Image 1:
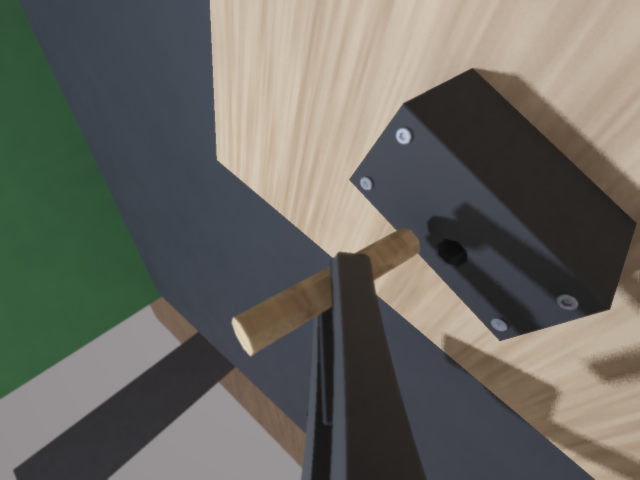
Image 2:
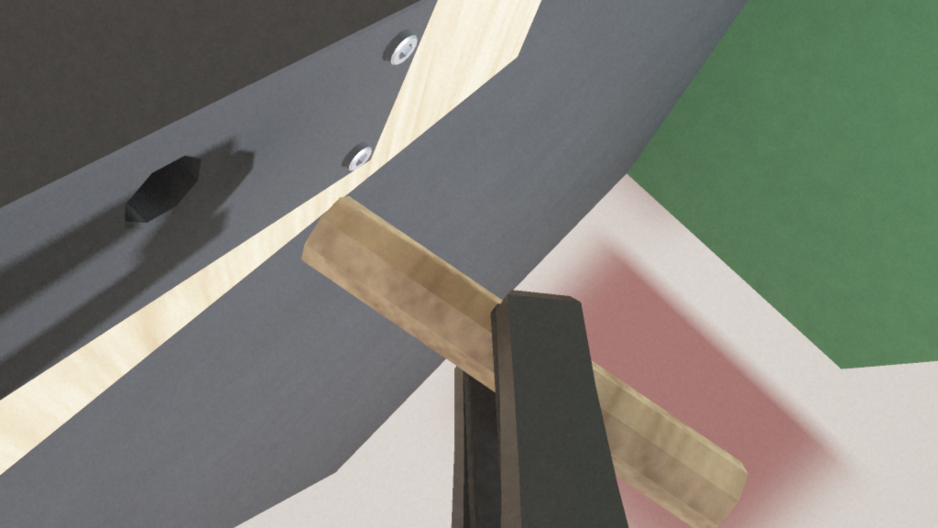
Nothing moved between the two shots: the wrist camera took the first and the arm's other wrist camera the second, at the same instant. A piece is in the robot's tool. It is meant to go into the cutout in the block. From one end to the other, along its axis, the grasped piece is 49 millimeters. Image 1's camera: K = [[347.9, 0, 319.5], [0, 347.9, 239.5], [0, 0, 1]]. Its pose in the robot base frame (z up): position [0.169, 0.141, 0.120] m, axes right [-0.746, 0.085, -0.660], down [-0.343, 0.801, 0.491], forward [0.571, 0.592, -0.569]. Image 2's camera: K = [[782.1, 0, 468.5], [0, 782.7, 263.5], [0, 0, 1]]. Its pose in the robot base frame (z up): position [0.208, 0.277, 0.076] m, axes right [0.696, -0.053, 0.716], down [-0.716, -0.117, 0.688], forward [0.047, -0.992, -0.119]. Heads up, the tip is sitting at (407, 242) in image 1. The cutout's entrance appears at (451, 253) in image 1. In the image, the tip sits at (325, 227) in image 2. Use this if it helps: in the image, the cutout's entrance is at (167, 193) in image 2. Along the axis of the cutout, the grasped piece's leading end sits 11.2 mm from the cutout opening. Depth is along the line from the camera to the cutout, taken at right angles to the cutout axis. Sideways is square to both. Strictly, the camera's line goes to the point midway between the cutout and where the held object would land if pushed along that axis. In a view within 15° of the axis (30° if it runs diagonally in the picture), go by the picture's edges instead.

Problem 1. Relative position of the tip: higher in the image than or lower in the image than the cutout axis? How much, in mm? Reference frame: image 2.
Higher, 8.6 mm
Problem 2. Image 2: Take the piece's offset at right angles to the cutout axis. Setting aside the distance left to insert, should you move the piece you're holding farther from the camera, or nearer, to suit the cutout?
Nearer
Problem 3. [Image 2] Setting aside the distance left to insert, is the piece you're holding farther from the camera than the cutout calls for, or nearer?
Farther
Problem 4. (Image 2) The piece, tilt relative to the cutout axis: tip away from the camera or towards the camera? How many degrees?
Towards, 2.6 deg
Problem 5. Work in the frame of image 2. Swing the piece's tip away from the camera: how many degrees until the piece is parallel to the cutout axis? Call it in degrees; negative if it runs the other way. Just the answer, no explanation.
+2.6
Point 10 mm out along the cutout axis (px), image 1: (434, 273)
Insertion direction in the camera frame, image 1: [0.66, -0.49, 0.57]
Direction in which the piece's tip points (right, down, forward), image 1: [0.78, -0.37, 0.50]
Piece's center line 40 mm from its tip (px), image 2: (648, 447)
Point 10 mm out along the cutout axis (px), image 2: (238, 265)
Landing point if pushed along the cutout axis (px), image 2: (251, 155)
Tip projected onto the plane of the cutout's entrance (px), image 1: (428, 222)
